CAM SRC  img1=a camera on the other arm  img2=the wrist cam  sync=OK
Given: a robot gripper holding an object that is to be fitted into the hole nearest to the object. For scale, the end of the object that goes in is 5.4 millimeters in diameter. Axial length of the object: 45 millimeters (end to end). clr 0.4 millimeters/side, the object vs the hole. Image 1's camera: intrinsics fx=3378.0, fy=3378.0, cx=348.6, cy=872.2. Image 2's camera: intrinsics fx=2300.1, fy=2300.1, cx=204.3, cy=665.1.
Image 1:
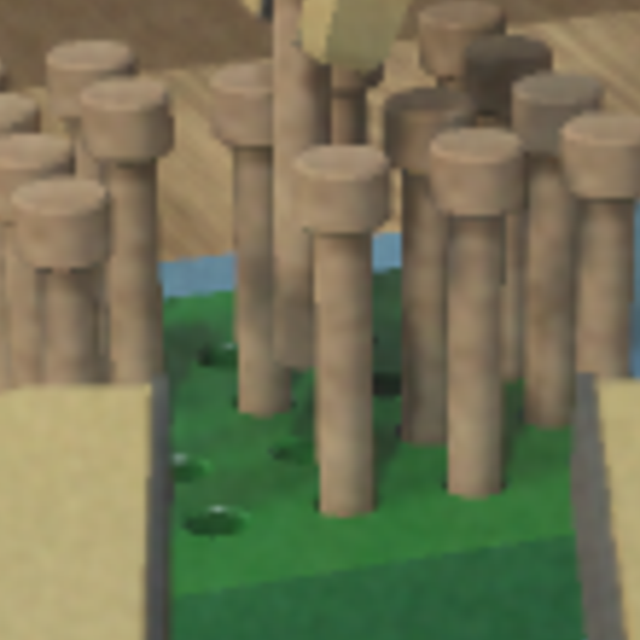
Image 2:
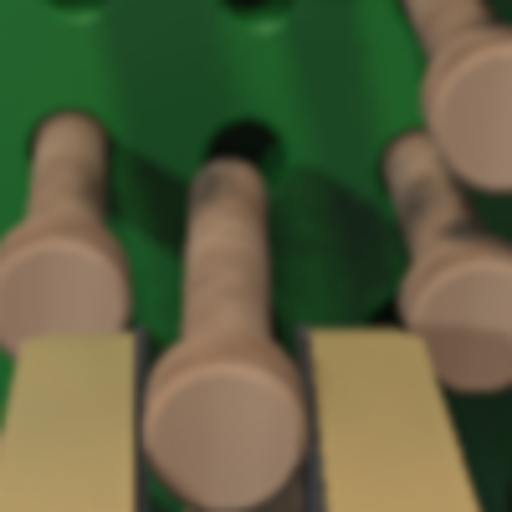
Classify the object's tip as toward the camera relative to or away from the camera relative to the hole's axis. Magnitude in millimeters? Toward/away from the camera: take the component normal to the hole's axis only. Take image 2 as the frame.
toward, 0.9 mm
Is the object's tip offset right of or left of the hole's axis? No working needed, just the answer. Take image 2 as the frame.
left
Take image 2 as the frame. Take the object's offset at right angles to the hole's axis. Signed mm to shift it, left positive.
-1.7 mm
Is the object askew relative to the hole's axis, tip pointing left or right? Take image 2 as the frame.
right
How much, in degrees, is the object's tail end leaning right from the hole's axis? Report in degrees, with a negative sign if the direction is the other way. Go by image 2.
-2
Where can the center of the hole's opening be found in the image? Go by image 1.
[304, 449]
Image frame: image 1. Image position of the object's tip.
[303, 357]
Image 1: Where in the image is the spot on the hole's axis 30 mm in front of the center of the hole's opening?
[298, 161]
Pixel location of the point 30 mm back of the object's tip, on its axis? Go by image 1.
[301, 61]
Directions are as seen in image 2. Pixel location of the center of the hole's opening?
[247, 162]
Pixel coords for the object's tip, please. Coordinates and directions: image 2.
[228, 196]
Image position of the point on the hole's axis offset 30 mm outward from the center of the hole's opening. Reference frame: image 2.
[266, 296]
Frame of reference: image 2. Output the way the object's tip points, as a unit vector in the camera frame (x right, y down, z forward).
[0.01, -0.48, 0.88]
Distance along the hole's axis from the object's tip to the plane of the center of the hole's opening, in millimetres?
10.7 mm
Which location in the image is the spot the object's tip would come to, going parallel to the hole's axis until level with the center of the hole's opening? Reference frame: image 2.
[223, 154]
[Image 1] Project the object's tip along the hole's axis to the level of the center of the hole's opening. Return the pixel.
[305, 457]
